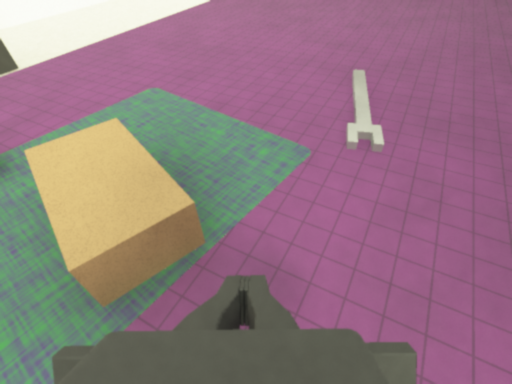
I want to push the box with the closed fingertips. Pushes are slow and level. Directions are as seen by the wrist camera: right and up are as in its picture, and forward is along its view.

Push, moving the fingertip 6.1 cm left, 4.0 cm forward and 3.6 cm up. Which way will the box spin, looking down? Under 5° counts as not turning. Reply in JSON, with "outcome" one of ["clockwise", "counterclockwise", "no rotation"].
{"outcome": "no rotation"}

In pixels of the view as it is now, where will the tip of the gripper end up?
(155, 214)

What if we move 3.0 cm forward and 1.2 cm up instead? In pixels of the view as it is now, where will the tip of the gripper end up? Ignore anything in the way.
(248, 254)

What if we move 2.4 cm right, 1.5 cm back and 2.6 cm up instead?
(298, 245)

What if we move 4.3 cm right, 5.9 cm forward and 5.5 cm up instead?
(309, 185)

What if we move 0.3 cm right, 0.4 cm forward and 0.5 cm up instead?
(252, 280)

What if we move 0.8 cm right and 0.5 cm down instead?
(261, 300)

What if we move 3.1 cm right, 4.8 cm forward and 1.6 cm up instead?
(295, 243)

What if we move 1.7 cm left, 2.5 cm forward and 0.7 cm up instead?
(218, 264)
